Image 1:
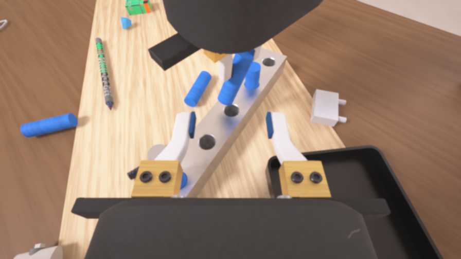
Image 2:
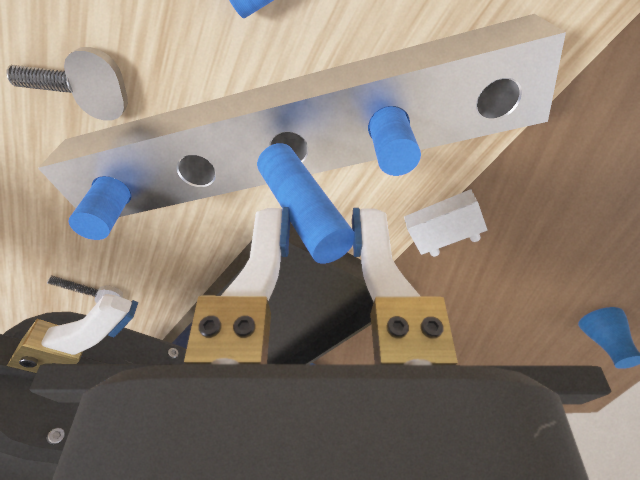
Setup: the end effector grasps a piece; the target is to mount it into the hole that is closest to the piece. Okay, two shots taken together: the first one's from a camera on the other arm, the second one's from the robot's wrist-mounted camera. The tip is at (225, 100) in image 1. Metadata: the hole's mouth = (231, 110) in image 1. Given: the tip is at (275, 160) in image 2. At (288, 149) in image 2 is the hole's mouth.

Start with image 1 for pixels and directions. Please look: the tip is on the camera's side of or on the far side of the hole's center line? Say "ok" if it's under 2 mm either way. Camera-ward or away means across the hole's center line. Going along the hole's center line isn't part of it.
ok
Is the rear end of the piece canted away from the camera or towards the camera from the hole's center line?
away
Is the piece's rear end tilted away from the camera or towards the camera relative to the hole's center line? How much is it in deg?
13.3° away
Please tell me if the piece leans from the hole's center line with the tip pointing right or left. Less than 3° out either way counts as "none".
left
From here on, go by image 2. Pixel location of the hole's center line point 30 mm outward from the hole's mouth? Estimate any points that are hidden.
(284, 197)
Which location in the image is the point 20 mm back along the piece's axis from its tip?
(299, 195)
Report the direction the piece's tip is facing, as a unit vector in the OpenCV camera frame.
[-0.46, -0.69, 0.56]
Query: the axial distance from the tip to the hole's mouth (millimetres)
14.0
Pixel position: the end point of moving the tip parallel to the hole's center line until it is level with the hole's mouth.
(278, 140)
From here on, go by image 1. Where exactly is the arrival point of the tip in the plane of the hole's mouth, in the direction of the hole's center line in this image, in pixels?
(225, 110)
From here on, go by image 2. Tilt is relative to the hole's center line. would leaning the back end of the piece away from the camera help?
no
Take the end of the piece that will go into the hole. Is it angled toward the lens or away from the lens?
Toward the lens
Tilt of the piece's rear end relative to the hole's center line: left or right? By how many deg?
26.8° right
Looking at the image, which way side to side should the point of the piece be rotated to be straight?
Right
